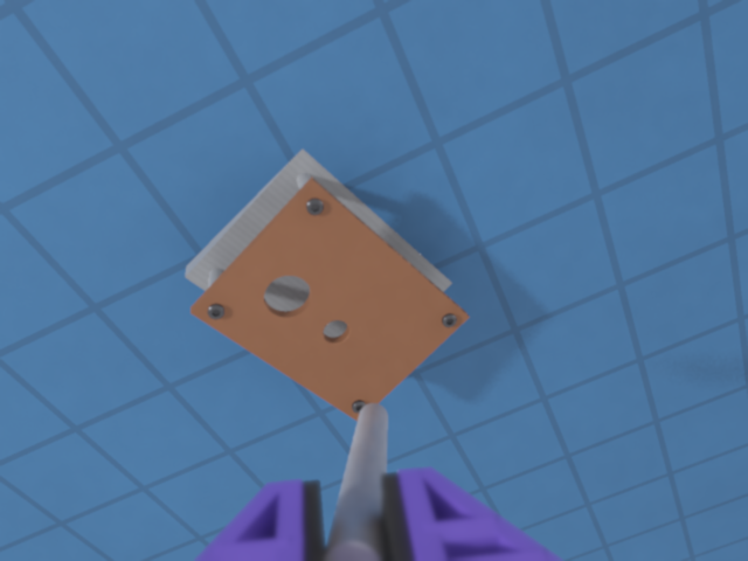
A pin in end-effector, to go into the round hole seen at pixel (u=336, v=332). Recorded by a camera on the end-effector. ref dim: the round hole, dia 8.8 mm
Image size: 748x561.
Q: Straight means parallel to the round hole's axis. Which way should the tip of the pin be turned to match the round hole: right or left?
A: Left

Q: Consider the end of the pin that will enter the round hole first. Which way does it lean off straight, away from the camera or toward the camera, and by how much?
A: Away from the camera, 30.5°

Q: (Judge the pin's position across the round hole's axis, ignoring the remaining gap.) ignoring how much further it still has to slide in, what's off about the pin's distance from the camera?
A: it's too close
